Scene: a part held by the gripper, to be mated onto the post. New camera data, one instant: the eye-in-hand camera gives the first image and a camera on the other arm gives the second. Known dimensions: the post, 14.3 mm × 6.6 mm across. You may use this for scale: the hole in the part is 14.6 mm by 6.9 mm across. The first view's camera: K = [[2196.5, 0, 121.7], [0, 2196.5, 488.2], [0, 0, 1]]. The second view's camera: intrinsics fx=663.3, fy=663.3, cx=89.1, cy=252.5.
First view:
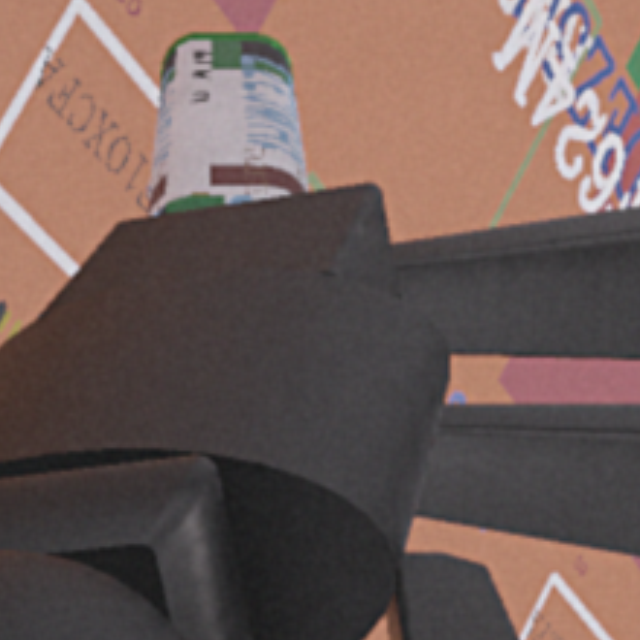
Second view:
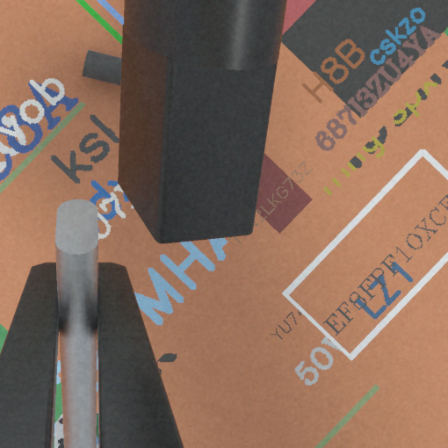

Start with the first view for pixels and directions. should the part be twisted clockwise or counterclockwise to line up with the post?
clockwise

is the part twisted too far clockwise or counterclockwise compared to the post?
counterclockwise

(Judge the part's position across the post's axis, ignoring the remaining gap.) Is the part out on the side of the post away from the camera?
No

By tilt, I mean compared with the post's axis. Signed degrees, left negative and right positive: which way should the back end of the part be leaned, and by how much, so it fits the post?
+10°

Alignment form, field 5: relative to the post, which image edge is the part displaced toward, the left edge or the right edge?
Right edge

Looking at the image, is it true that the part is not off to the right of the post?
No
